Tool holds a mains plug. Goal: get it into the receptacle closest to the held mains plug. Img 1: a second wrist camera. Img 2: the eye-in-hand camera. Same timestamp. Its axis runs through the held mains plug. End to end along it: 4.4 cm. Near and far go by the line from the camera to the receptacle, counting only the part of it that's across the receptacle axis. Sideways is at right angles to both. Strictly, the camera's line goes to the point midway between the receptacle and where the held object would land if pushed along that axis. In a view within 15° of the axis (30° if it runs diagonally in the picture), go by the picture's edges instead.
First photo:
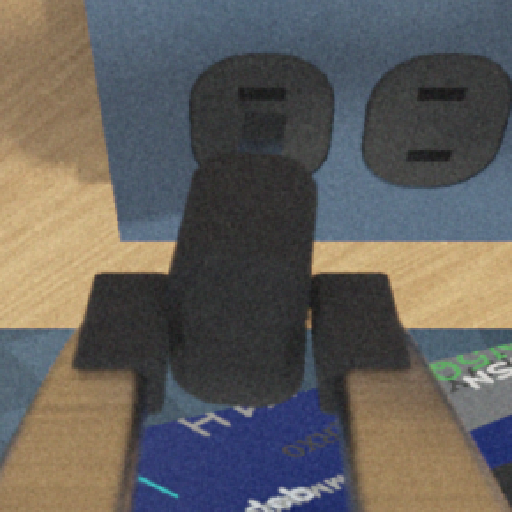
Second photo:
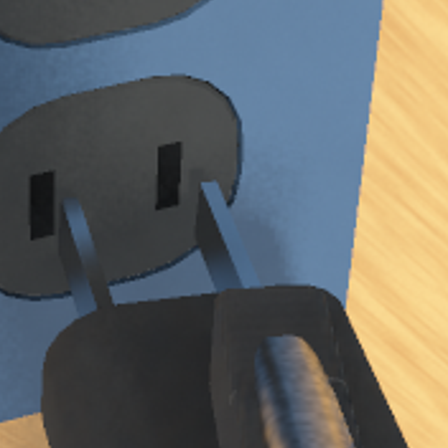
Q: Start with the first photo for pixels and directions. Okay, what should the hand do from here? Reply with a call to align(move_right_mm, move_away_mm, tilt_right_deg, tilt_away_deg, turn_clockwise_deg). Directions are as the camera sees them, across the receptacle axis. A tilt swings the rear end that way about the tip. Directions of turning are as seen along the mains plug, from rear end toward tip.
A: align(-0.6, -0.6, 6, 11, 0)
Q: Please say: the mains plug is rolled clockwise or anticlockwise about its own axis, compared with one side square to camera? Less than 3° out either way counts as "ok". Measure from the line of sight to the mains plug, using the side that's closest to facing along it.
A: Anticlockwise
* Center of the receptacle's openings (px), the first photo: (261, 125)
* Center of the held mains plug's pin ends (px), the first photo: (265, 151)
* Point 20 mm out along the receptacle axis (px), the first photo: (262, 220)
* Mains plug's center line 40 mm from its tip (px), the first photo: (237, 327)
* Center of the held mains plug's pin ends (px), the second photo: (135, 213)
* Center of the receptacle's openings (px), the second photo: (106, 190)
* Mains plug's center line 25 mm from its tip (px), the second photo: (209, 411)
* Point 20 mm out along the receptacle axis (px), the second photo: (201, 313)
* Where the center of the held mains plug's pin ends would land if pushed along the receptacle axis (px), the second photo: (112, 183)
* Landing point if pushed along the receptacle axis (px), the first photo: (265, 128)
